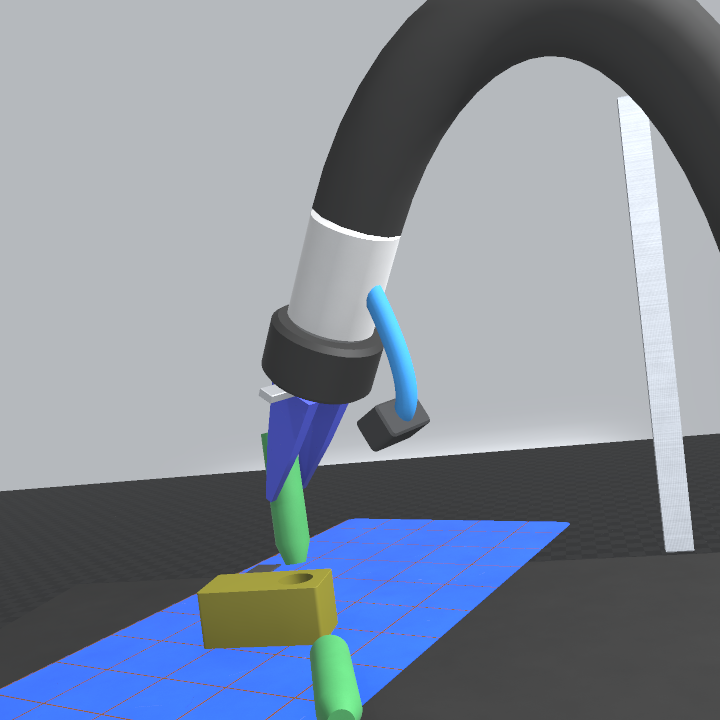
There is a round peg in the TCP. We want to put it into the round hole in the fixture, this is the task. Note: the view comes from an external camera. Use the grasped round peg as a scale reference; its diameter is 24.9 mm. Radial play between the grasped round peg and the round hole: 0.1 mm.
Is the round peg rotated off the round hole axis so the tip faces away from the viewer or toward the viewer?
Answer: Toward
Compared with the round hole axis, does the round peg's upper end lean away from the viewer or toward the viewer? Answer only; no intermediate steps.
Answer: Away
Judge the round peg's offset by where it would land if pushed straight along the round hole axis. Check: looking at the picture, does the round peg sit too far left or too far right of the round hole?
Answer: Too far right
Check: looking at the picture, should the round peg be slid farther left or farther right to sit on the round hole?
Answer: Farther left
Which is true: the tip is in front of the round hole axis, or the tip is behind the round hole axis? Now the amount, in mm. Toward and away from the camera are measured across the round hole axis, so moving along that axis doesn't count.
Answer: Can't tell exactly from this view: probably between 1.0 mm in front and 10.0 mm behind. A closer look or another angle would help.
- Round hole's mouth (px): x=295, y=578
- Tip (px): x=295, y=563
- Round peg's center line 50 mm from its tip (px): x=286, y=493
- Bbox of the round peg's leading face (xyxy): [285, 561, 305, 564]
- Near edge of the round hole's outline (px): x=296, y=583
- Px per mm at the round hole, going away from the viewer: 0.4
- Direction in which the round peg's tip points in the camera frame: [0.15, 0.98, -0.15]
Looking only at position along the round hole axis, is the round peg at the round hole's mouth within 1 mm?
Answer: No
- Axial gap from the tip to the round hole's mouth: 9.4 mm
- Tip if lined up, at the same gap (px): x=294, y=565
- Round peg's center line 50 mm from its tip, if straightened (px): x=287, y=494
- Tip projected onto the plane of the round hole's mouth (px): x=297, y=575
